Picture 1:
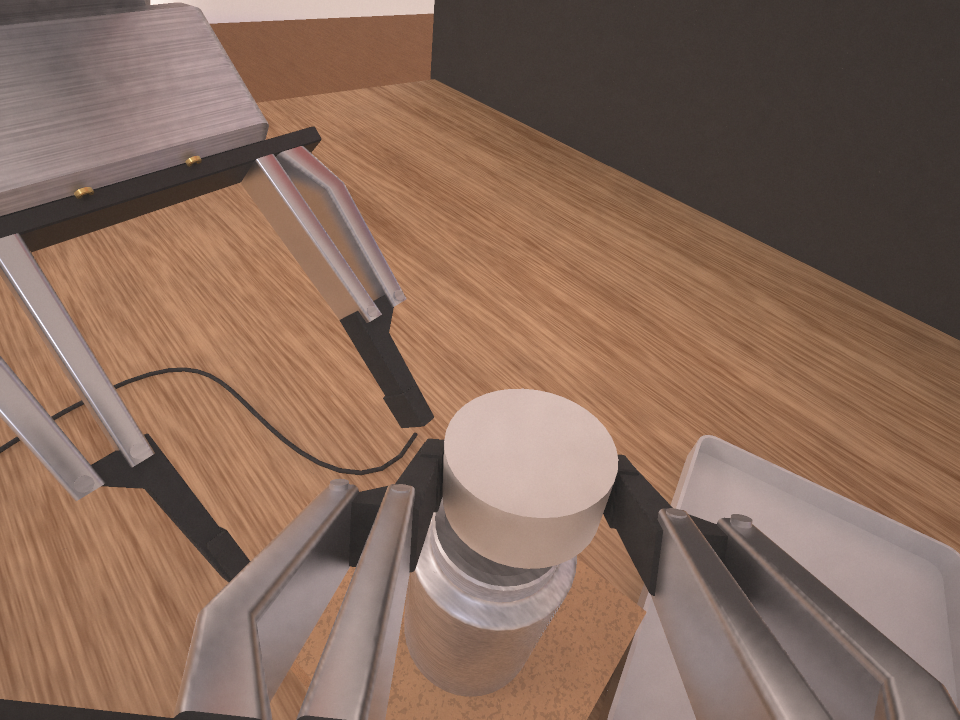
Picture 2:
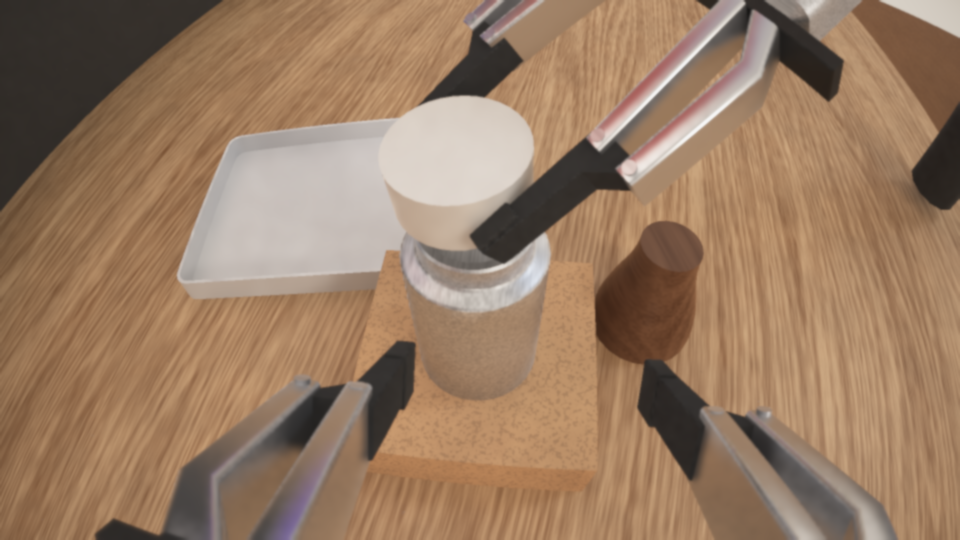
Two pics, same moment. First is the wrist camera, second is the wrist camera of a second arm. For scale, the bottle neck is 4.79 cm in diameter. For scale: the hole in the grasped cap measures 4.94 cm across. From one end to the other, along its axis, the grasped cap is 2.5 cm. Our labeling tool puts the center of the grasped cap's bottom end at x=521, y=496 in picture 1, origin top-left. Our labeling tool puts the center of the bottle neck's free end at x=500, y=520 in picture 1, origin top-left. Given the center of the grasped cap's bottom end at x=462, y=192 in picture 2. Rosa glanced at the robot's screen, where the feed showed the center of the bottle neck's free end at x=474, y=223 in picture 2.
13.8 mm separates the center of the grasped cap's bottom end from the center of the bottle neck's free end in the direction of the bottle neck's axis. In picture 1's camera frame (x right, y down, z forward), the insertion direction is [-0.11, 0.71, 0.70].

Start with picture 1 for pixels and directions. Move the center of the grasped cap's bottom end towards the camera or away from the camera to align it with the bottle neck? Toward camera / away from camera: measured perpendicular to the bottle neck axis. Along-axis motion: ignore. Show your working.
Picture 1: lower end at x=521, y=496, bottle neck at x=500, y=520
Picture 2: lower end at x=462, y=192, bottle neck at x=474, y=223
Let g be the gap along the axis, d the offset away from picture 1's camera, and s the offset to the right in picture 1
s ≈ 4.1 mm
In picture 1 it looks 9.6 mm out along the axis: 0.5 g + 0.86 d - 0.02 s = 9.6
In picture 2 it looks 11.8 mm out along the axis: 0.68 g - 0.17 d + 0.71 s = 11.8
Solving: g = 13.9 mm, d = 3.2 mm
So: Towards
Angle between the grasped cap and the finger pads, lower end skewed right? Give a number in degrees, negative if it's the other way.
-1
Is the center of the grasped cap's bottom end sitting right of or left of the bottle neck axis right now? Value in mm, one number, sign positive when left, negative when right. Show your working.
Lower end at x=521, y=496, bottle neck at x=500, y=520
Gap along the axis ≈ 13.8 mm
Pushed straight on, it lands at x=514, y=517
Its miss has a component of 11.8 px right
Scale that way ≈ 2.88 px/mm
Offset = 11.8 / 2.88 = 4.1 mm
So: -4.1
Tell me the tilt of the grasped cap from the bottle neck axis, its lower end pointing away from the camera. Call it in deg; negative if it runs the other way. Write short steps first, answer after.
If it were straight, the grasped cap would be seen about 33° from end-on
It's seen about 39° from end-on
Its top leans 39 - 33 = 6° away from the camera, so its lower end points towards the camera
So: -6
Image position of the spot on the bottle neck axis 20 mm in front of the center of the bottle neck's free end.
x=510, y=489
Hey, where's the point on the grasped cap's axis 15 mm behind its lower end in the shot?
x=526, y=466
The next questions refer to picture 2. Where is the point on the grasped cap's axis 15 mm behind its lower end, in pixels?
x=458, y=165
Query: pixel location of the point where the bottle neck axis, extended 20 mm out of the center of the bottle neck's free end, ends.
x=473, y=185
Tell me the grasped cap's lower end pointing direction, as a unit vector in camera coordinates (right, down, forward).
[0.08, 0.51, 0.85]
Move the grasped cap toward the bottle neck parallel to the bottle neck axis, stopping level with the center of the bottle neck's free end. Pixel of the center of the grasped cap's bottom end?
x=463, y=217
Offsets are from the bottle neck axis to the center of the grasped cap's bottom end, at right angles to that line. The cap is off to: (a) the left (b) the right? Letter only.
a
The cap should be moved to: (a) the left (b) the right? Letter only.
b
